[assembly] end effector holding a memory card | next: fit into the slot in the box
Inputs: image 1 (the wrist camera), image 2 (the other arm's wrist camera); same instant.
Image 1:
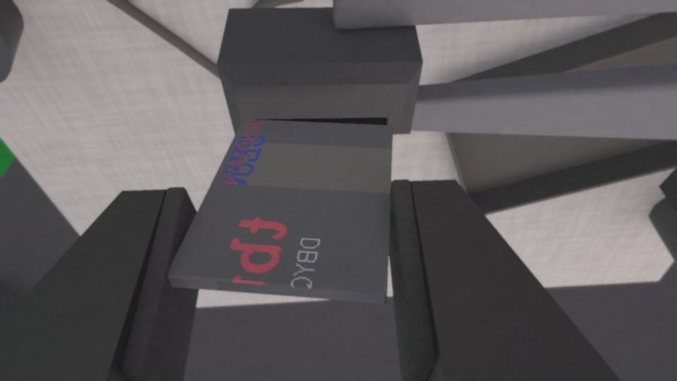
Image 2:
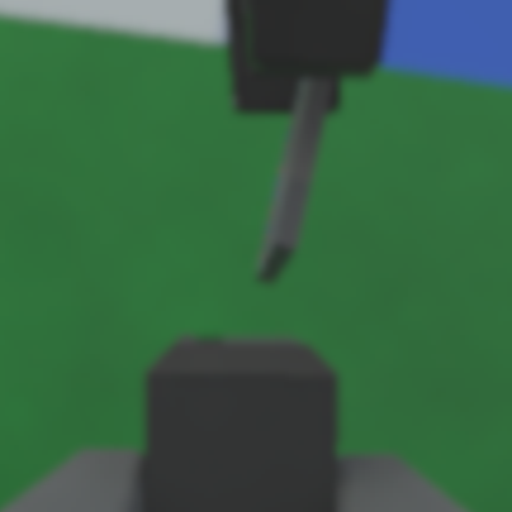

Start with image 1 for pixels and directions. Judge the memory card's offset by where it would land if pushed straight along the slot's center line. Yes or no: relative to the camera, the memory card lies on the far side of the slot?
No
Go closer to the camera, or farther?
Farther.
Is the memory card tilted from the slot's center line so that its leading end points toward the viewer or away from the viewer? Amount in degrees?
12 degrees away
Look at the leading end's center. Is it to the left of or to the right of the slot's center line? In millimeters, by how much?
0.5 mm left
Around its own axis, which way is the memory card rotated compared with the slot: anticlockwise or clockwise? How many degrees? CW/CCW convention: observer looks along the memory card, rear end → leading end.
2 degrees anticlockwise
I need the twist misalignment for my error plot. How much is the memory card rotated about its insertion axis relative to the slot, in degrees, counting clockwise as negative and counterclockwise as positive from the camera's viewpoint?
2°
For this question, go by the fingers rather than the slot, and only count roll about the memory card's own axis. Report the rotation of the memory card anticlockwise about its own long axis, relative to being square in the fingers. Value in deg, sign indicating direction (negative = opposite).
-1
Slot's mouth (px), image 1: [320, 123]
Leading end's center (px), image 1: [317, 127]
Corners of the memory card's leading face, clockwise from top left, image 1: [243, 118], [393, 124], [392, 136], [245, 129]
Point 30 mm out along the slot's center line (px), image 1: [319, 275]
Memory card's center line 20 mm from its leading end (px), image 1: [295, 213]
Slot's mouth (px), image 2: [210, 339]
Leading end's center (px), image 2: [274, 267]
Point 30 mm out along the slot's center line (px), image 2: [215, 31]
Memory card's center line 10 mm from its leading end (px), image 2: [296, 169]
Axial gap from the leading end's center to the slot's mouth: 7.1 mm
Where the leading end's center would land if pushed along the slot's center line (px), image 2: [273, 340]
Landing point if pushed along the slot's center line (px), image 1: [317, 97]
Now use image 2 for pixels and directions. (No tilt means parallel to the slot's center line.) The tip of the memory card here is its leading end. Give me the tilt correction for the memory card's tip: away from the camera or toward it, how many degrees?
Away from the camera, 8°
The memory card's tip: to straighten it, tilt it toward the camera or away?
Away, by 8°.
